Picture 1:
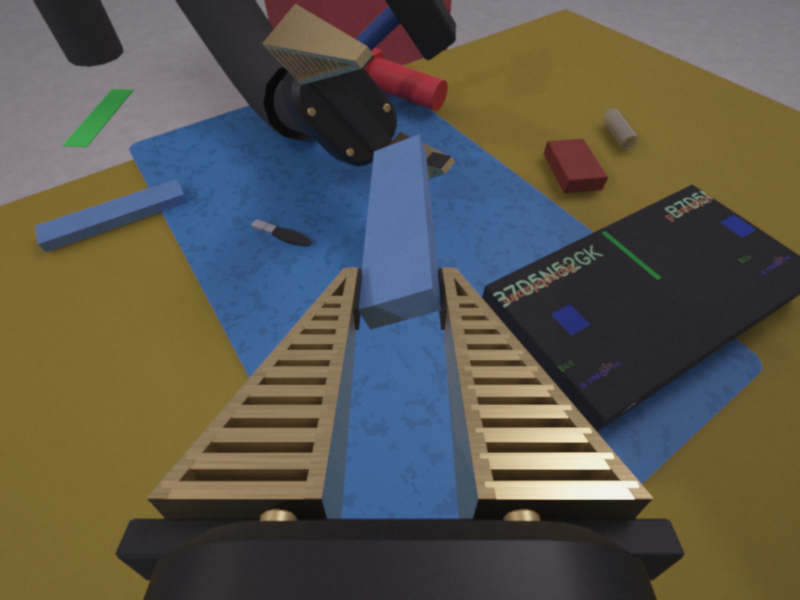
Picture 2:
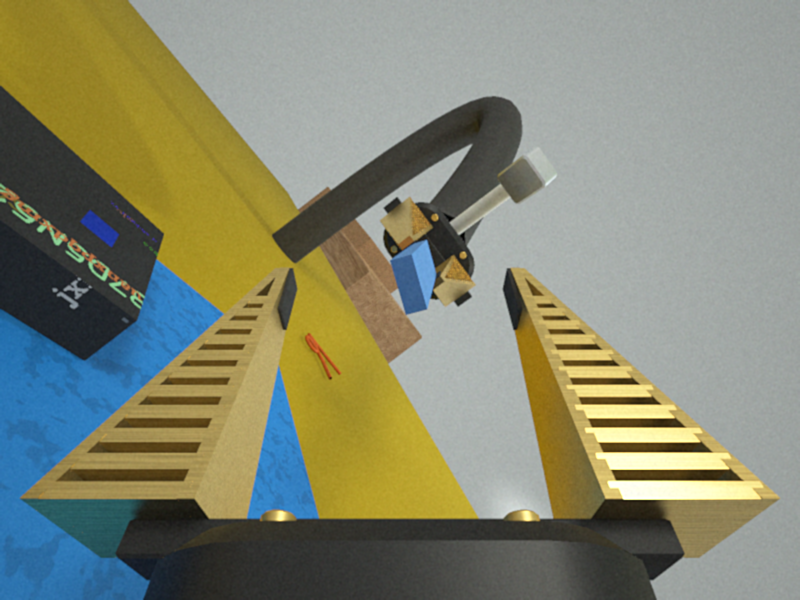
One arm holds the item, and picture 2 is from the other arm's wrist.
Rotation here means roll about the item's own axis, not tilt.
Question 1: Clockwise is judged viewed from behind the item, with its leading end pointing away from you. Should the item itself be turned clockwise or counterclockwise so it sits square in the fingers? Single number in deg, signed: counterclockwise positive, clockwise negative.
-21.5
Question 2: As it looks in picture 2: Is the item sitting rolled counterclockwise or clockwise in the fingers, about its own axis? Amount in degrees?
clockwise, 21.5 degrees
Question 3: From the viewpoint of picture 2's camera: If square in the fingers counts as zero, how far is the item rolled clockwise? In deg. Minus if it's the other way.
21.5
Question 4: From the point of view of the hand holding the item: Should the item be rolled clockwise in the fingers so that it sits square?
yes
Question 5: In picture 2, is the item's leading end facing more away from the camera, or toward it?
toward
